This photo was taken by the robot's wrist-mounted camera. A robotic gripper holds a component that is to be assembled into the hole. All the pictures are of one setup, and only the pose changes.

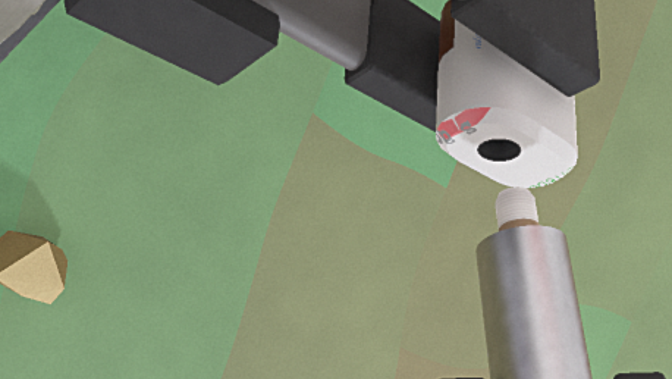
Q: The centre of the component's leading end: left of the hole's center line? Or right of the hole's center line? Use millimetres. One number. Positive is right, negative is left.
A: 2.4
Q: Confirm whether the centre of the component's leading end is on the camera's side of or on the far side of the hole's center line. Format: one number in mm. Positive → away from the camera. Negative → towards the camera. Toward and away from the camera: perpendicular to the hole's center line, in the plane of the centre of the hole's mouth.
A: 0.2
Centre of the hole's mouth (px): (499, 150)
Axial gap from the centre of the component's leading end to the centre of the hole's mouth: 8.2 mm

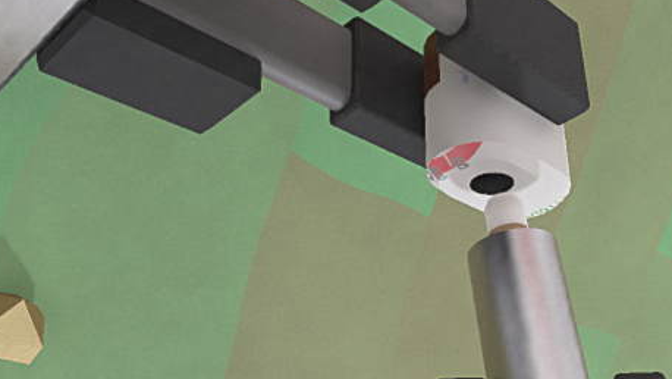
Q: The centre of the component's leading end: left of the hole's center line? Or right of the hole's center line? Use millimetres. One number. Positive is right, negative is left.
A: 1.5
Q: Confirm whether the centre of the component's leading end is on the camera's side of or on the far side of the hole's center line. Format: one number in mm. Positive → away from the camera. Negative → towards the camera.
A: 1.7
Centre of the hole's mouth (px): (492, 183)
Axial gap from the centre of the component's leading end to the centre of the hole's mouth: 2.4 mm

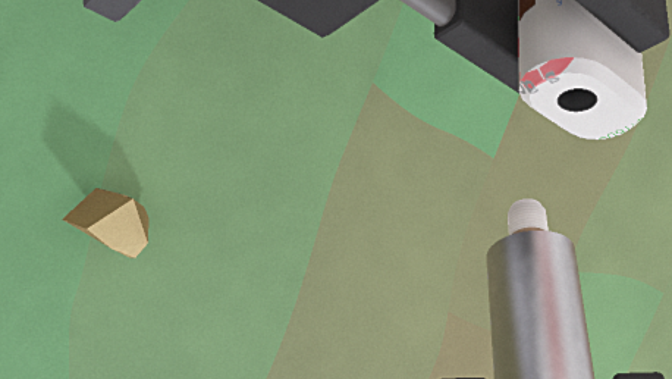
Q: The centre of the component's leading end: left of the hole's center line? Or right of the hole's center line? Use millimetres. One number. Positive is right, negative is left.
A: -9.5
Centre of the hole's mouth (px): (577, 100)
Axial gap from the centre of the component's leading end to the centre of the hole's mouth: 21.2 mm

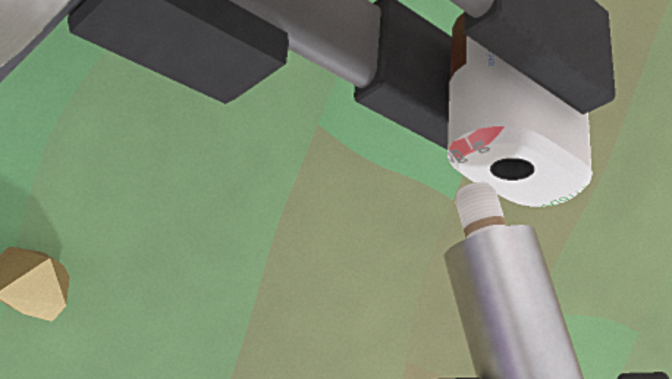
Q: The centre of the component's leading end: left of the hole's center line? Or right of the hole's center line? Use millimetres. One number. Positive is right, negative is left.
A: -6.1
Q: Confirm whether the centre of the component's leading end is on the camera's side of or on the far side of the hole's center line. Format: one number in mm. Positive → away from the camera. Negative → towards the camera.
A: -3.7
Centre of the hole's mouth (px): (512, 169)
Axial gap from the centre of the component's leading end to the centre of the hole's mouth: 5.7 mm

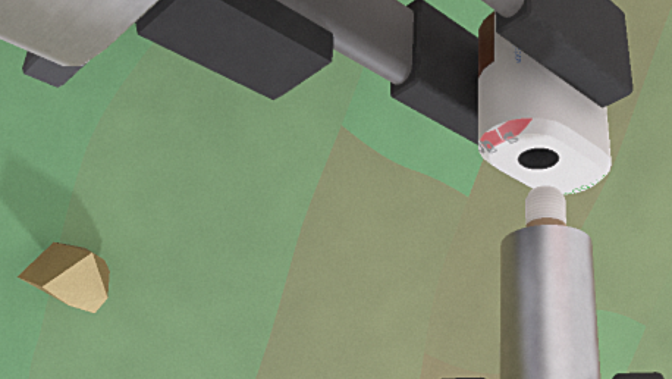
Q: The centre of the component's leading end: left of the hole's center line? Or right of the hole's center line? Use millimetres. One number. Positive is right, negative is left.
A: 0.9
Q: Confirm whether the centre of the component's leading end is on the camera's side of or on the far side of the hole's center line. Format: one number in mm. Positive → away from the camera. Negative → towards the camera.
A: -5.5
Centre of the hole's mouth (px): (538, 159)
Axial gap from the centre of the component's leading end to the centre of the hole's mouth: 9.9 mm
